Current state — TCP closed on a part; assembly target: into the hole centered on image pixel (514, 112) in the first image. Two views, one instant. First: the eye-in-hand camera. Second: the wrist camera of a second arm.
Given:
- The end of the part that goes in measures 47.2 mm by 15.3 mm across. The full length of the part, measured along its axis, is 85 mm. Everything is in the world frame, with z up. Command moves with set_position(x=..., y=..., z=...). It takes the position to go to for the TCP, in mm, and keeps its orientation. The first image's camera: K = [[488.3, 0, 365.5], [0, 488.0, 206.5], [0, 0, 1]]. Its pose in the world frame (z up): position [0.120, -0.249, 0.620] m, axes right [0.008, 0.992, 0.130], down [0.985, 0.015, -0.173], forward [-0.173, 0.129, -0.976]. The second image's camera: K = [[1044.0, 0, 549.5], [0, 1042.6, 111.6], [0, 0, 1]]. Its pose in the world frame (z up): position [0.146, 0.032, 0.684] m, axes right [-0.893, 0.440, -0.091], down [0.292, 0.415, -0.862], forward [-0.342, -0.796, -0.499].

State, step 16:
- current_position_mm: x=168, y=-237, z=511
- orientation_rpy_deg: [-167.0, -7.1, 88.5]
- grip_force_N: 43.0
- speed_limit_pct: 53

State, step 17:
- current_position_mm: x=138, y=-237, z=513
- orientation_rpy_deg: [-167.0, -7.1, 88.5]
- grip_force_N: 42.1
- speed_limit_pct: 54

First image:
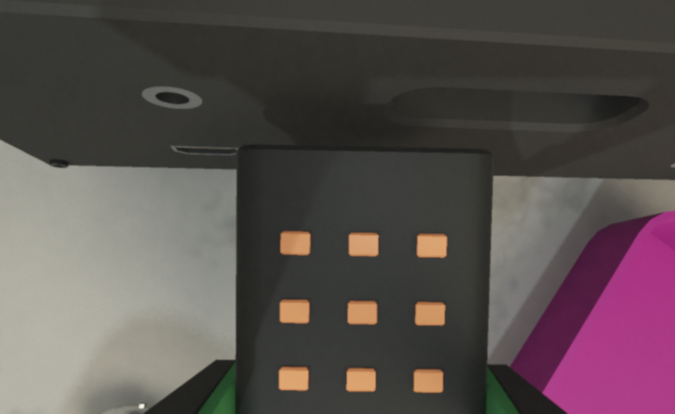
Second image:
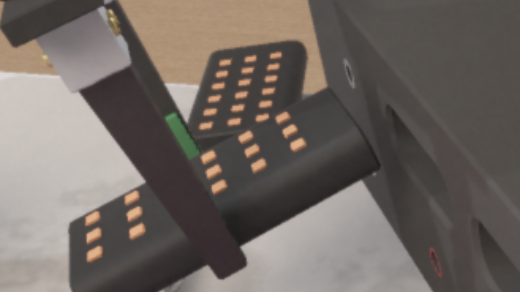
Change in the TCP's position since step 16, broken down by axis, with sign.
x=-30, y=0, z=2
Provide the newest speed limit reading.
54%
